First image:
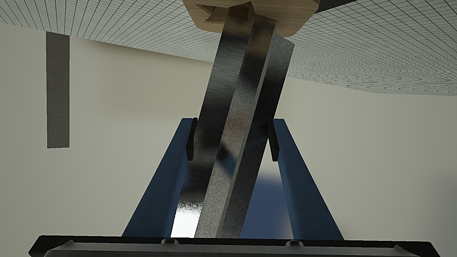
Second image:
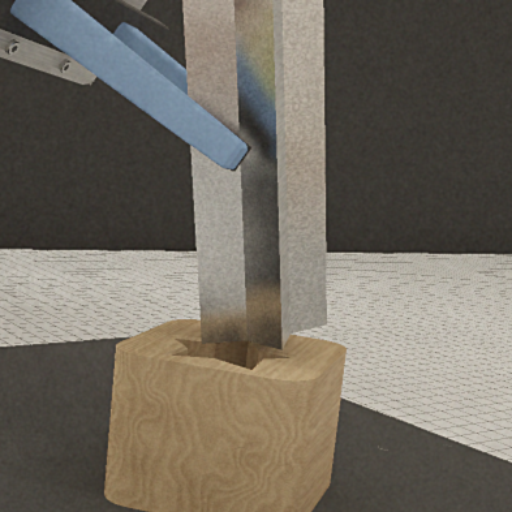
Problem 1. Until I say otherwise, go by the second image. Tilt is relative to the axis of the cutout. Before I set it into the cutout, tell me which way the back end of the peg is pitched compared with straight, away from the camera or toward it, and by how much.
Toward the camera by 8.5°
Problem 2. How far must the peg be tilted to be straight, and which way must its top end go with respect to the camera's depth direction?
8.5 degrees, top end away from the camera
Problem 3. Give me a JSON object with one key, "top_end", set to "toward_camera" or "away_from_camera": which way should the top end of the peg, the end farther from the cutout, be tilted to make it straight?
{"top_end": "away_from_camera"}
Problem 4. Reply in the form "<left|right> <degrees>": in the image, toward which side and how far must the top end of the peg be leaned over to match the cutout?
right 7.8
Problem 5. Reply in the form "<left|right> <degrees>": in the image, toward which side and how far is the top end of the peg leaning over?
left 7.8
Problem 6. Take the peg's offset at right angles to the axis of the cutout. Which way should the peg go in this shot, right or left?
It should go left.
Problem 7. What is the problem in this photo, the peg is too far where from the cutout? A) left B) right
B
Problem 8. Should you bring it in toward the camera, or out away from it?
In toward the camera
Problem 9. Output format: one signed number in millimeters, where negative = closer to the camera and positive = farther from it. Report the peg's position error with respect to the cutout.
11.2
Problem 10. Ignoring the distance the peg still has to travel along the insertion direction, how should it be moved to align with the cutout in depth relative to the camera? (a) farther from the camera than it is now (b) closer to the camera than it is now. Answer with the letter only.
b
